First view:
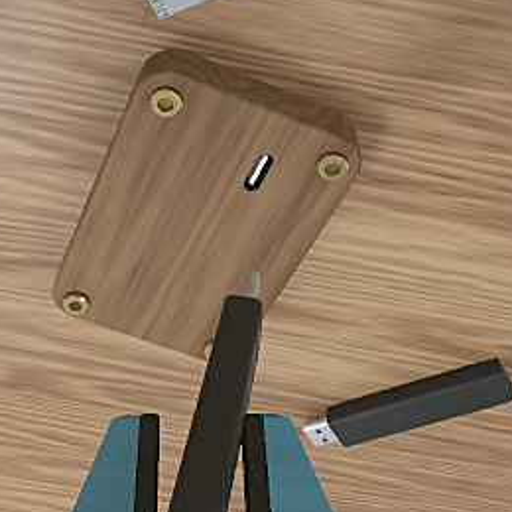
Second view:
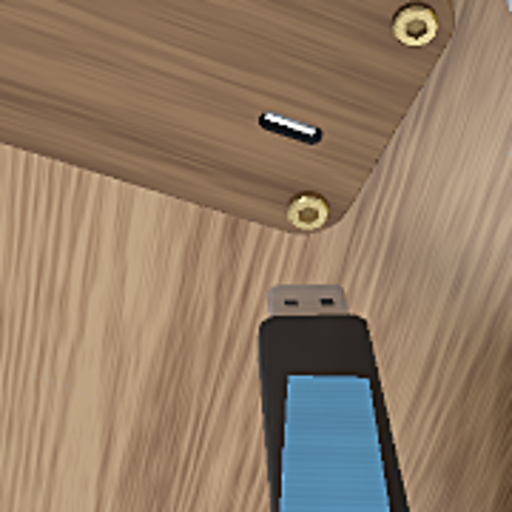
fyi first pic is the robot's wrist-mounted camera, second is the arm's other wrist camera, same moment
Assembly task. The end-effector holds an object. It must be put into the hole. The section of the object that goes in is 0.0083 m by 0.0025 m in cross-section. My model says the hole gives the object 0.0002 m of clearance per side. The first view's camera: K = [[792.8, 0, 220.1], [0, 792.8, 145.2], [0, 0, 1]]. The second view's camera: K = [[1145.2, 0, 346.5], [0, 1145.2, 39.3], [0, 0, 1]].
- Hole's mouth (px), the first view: [258, 172]
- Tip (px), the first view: [250, 290]
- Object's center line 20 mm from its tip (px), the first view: [226, 395]
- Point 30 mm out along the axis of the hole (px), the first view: [253, 293]
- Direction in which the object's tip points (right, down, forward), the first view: [0.19, -0.51, 0.84]
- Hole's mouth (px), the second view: [290, 128]
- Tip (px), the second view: [305, 292]
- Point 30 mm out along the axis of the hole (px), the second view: [299, 295]
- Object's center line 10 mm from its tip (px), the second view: [315, 355]
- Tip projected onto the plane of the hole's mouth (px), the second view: [296, 125]
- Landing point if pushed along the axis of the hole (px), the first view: [256, 169]
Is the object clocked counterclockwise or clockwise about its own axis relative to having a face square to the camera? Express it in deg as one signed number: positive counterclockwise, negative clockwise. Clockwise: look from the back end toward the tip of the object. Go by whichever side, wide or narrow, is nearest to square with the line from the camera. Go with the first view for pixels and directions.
6
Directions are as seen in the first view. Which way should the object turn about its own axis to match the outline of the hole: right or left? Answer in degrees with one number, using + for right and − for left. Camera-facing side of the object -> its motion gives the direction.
21
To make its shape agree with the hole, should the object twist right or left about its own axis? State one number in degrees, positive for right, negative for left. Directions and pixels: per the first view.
21
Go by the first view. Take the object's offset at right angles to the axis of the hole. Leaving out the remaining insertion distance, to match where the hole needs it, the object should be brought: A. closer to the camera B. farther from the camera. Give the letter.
B
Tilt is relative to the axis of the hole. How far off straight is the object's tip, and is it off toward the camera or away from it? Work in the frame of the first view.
3°, away from the camera
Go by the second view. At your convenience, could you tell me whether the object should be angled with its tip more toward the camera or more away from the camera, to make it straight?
Toward
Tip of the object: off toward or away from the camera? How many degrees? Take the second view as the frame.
Away, 7°
